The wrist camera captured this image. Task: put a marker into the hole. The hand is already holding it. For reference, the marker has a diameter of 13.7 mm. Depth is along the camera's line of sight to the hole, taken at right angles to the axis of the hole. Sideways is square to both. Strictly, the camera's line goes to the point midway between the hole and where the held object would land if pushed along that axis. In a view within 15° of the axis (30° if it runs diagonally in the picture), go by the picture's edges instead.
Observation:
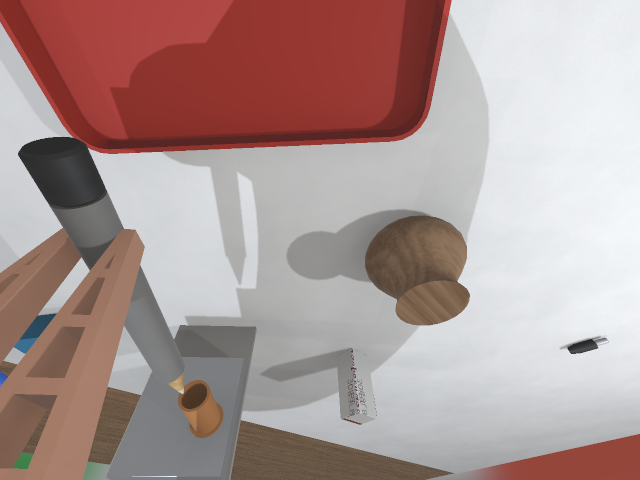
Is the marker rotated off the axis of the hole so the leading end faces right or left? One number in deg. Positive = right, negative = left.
-1
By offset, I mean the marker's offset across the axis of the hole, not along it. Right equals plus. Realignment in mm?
4.2 mm
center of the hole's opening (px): (194, 395)
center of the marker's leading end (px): (182, 392)
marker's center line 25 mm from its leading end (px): (172, 372)
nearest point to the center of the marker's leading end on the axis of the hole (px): (192, 392)
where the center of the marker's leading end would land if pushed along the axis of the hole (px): (184, 395)
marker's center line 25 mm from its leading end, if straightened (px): (171, 372)
